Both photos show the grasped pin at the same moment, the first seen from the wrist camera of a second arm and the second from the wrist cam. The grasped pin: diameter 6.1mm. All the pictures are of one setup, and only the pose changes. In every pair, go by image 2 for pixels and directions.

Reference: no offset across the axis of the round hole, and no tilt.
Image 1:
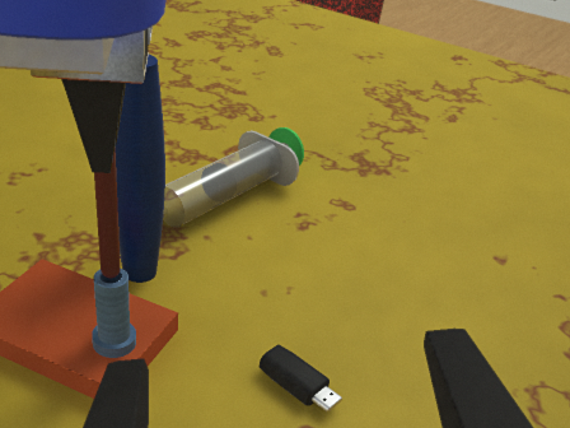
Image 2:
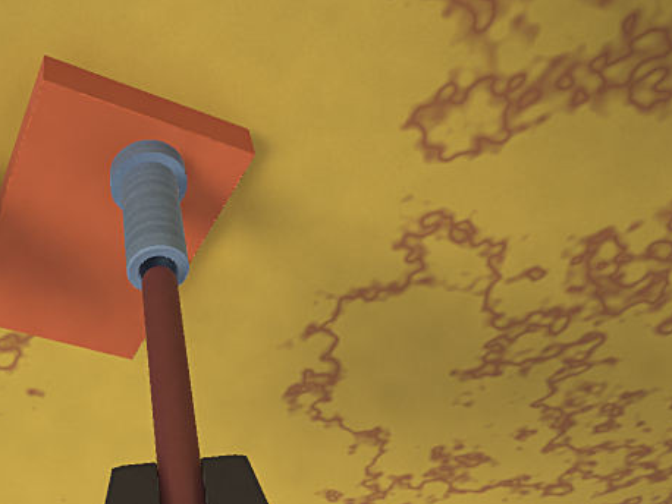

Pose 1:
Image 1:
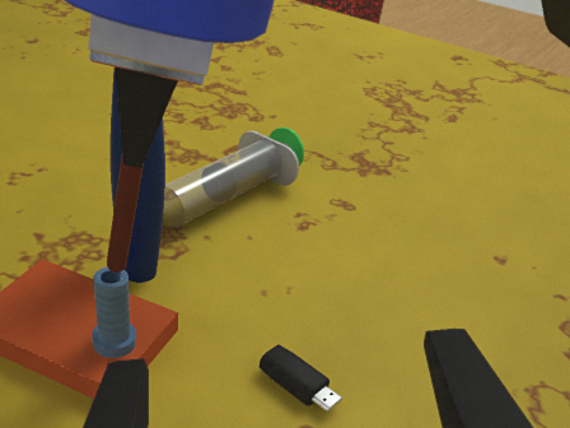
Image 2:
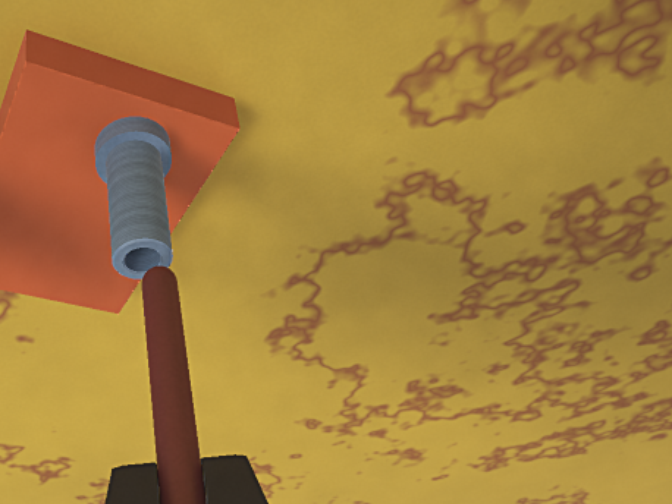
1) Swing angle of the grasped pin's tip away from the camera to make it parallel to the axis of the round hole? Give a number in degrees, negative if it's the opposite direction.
-9

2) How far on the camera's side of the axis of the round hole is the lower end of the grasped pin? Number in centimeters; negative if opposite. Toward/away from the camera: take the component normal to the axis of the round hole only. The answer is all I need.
0.18
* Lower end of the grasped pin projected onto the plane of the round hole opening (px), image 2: (156, 252)

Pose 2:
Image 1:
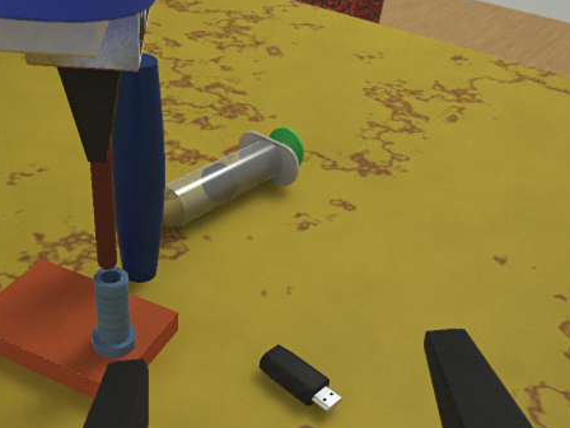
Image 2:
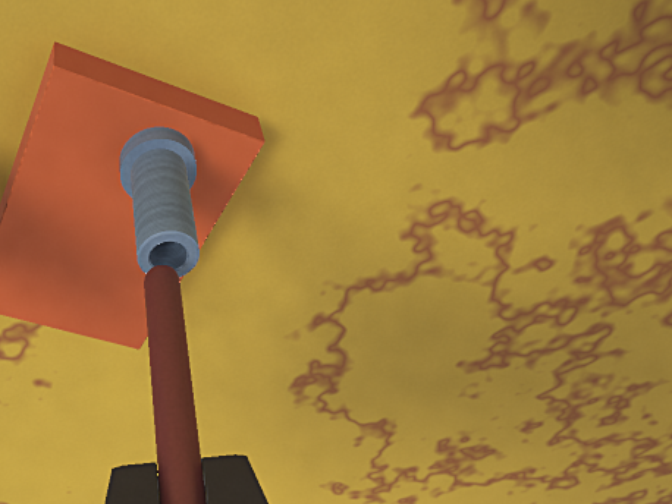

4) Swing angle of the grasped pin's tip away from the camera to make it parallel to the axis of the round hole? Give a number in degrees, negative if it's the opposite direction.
0

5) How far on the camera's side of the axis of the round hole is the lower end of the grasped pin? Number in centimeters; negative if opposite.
-0.10
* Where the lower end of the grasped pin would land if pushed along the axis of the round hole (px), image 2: (159, 263)

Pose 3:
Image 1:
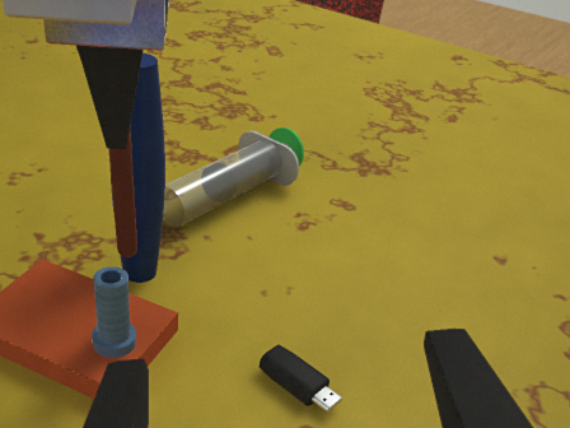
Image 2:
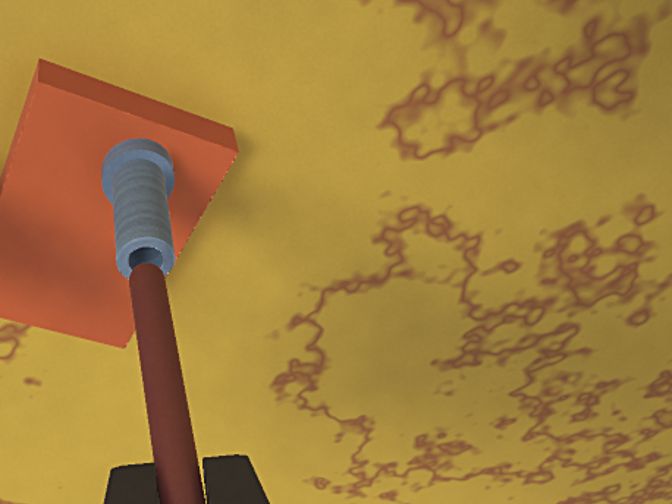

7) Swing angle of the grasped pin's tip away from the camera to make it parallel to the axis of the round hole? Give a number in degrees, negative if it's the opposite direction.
1

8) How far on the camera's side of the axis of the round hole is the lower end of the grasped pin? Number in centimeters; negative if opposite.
0.55
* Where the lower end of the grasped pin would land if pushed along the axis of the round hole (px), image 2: (142, 238)

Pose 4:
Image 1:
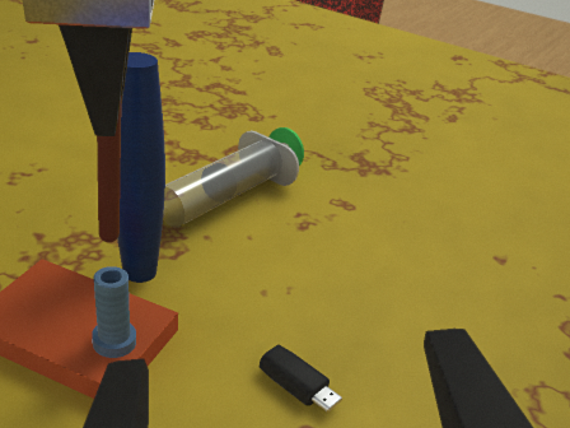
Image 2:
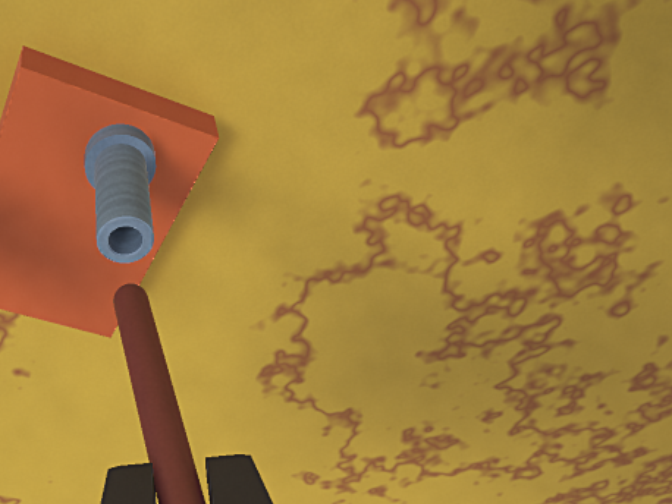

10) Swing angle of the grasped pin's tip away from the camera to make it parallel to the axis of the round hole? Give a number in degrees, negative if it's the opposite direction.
-4

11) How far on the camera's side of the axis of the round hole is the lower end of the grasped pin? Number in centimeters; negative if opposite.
0.00
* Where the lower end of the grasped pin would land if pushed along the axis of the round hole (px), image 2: (124, 241)

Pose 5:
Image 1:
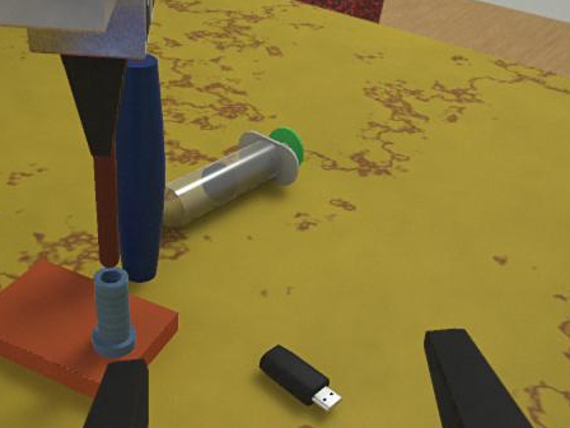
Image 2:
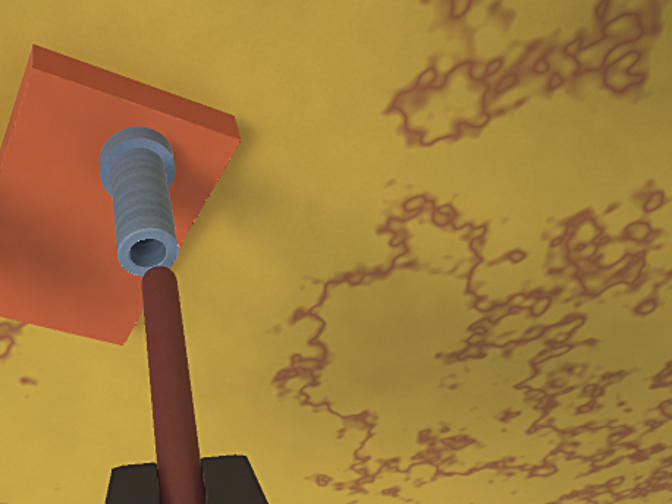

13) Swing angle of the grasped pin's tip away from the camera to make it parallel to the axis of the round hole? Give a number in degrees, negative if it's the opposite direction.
0
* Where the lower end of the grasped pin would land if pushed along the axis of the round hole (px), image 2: (155, 253)
